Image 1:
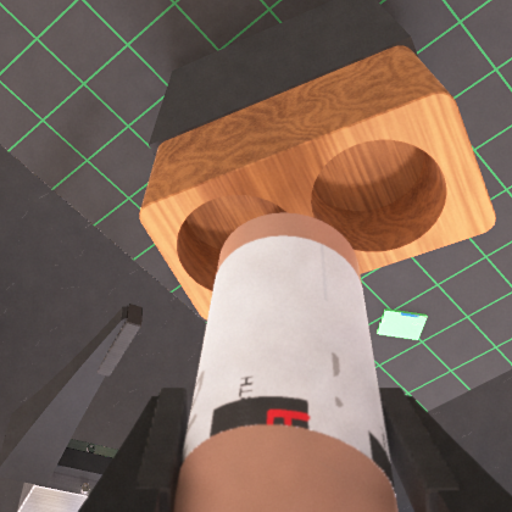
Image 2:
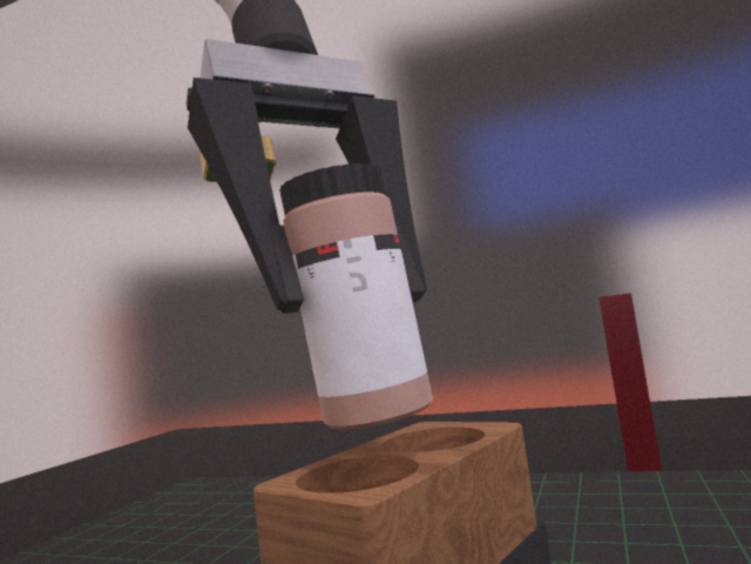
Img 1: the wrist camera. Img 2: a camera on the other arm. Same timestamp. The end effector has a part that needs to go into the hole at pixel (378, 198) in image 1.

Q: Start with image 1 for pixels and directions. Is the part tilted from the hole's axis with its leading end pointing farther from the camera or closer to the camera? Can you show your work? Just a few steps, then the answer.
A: Leading end at [287, 266]
50 mm back along its center line: [285, 400]
If it were straight, that would be at [303, 402]
The difference has a component of 3.6 px closer to the camera
At about 2.74 px/mm, that's 3.6 / 2.74 = 1.3 mm
Its tail end leans asin(1.3 / 50) = 1° that way, so its leading end points farther from the camera
Final answer: Farther

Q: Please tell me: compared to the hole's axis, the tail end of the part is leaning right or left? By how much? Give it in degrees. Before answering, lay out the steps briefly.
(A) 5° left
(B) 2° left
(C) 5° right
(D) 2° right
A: Leading end at [287, 266]
50 mm back along its center line: [285, 400]
If it were straight, that would be at [303, 402]
The difference has a component of 16.4 px left
At about 3.8 px/mm, that's 16.4 / 3.8 = 4.3 mm
Its tail end leans asin(4.3 / 50) = 5° that way, so its leading end points right
Final answer: A

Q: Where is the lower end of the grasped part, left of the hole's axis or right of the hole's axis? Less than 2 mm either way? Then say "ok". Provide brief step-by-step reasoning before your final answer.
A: Leading end at [287, 266], hole at [378, 198]
Gap along the axis ≈ 19.4 mm
Pushed straight in, it lands at [283, 230]
Its miss has a component of 99.6 px left
Scale that way ≈ 2.69 px/mm
Offset = 99.6 / 2.69 = 37.0 mm
Final answer: Left

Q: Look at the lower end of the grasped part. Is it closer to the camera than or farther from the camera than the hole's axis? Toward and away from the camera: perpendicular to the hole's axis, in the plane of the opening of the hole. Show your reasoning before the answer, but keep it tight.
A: Image 1: leading end at [287, 266], hole at [378, 198]
Image 2: leading end at [379, 413], hole at [433, 438]
Let g be the gap along the axis, d the offset away from image 1's camera, and s the offset to the right in image 1
s ≈ -37.0 mm
In image 1 it looks 11.9 mm out along the axis: 0.61 g + 0.79 d + 0.12 s = 11.9
In image 2 it looks 12.7 mm out along the axis: 0.98 g - 0.14 d + 0.15 s = 12.7
Solving: g = 19.4 mm, d = 5.7 mm
Final answer: Farther
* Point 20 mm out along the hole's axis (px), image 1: [392, 233]
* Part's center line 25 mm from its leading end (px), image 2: [367, 356]
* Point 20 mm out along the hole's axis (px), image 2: [428, 396]
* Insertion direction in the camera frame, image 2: [0.13, 0.99, -0.10]
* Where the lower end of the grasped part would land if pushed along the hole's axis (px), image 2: [385, 459]

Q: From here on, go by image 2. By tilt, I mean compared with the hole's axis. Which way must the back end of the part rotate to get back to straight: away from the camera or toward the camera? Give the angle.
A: Away from the camera, 2°

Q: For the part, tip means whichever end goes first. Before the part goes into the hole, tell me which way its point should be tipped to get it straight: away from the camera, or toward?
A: Toward
